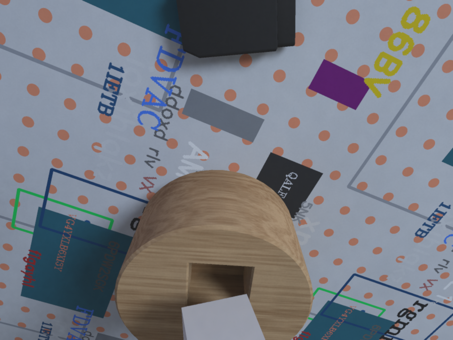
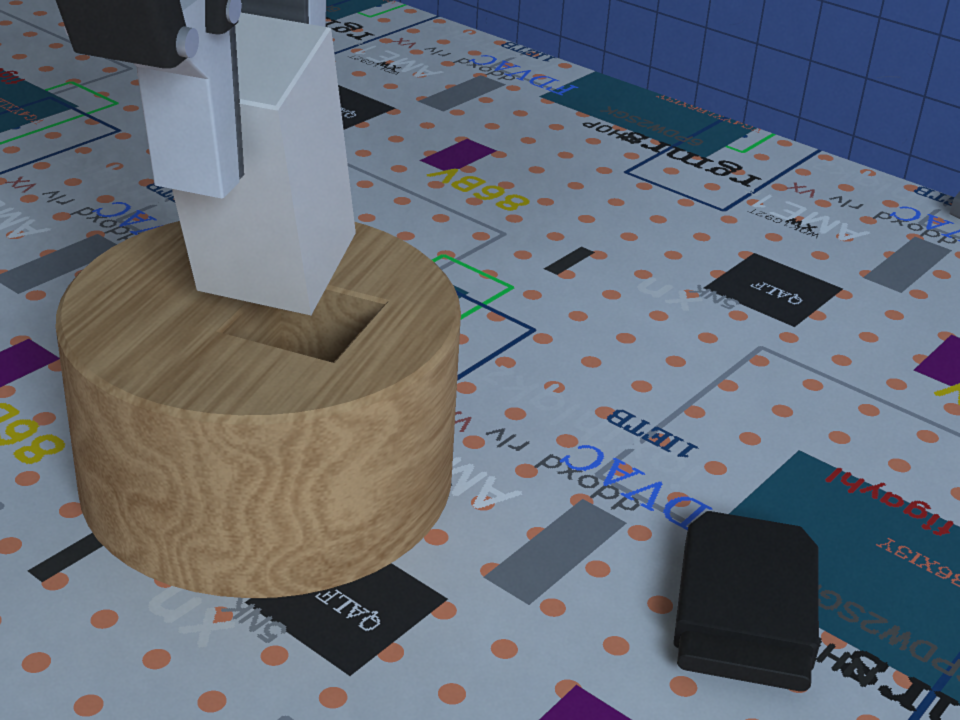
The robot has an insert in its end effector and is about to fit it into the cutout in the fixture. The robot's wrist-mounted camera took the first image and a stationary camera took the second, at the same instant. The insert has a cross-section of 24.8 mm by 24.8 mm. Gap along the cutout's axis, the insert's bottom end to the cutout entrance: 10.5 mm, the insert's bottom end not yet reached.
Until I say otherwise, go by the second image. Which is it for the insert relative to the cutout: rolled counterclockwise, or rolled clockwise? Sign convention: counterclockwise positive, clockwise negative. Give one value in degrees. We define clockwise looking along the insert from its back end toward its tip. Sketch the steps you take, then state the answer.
Across its tip, its midline runs from (225, 251) to (331, 274)
Matched to the cutout, that would run from (227, 249) to (330, 277)
So it's rolled about 4° counterclockwise
Answer: 4
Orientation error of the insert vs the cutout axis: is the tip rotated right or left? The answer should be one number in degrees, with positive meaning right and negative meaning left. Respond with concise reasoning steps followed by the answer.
Tip at (278, 263)
50 mm back along its center line: (242, 62)
If it were straight, that would be at (271, 29)
The difference has a component of 29.0 px left
At about 5.54 px/mm, that's 29.0 / 5.54 = 5.2 mm
Its back end leans asin(5.2 / 50) = 6° that way, so its tip points right
Answer: 6
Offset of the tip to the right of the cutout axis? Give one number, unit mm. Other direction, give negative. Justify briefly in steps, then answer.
Tip at (278, 263), cutout at (304, 315)
Gap along the axis ≈ 10.5 mm
Pushed straight in, it lands at (279, 306)
Its miss has a component of 25.2 px left
Scale that way ≈ 4.82 px/mm
Offset = 25.2 / 4.82 = 5.2 mm
Answer: -5.2
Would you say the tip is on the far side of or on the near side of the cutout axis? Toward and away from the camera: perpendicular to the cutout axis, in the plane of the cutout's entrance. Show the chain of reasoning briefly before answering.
The second image: tip at (278, 263), cutout at (304, 315)
The first image: tip at (214, 322), cutout at (218, 289)
Let g be the gap along the axis, d the offset away from the second image's camera, and s the offset to the right in the second image
s ≈ -5.2 mm
In the second image it looks 10.8 mm out along the axis: 0.85 g + 0.53 d + 0.01 s = 10.8
In the first image it looks -1.2 mm across the axis (right is positive): -0.91 d - 0.42 s = -1.2
Solving: g = 10.4 mm, d = 3.7 mm
Answer: far side
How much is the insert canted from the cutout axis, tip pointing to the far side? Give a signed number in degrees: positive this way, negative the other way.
14
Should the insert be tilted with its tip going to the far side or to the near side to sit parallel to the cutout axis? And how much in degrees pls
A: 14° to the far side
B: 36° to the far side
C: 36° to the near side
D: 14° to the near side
D
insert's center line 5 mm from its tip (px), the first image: (217, 333)
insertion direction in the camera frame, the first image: [0.00, -0.45, 0.89]
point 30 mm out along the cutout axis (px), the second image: (302, 185)
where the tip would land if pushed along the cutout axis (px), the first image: (215, 299)
